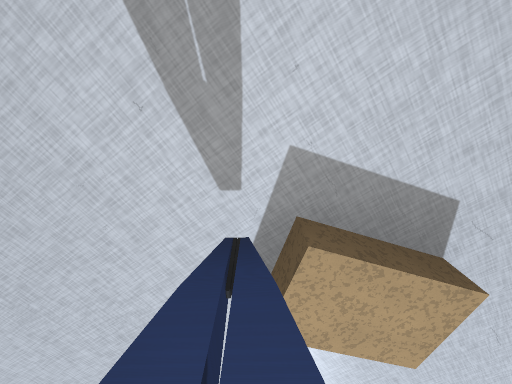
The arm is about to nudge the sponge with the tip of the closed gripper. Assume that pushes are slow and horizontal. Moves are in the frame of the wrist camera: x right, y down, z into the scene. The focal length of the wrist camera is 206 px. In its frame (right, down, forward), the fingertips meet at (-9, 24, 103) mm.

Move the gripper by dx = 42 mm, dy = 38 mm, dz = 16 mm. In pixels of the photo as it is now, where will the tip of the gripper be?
(312, 300)

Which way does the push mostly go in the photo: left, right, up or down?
right

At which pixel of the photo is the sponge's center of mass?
(358, 295)

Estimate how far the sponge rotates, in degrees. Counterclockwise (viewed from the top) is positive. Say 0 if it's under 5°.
14
